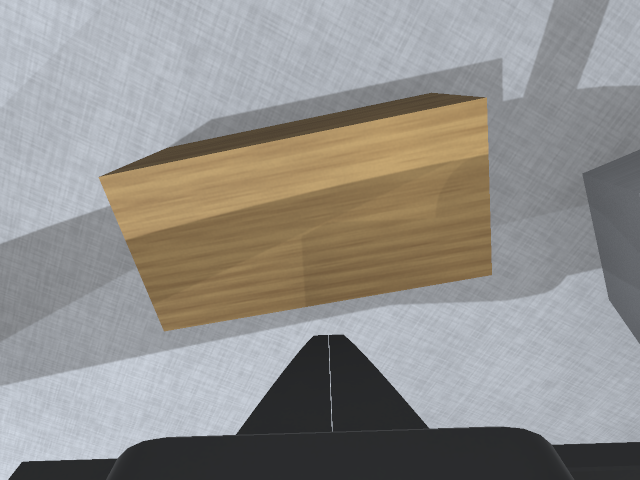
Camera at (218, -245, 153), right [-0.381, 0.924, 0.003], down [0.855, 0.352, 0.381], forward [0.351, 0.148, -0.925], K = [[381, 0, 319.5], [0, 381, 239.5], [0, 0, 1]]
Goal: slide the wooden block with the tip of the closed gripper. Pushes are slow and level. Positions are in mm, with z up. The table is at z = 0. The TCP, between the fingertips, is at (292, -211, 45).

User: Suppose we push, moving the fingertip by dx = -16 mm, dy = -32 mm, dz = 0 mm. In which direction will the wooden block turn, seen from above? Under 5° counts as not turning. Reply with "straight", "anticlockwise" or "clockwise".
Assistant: clockwise

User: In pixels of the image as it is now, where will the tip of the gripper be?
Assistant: (254, 271)
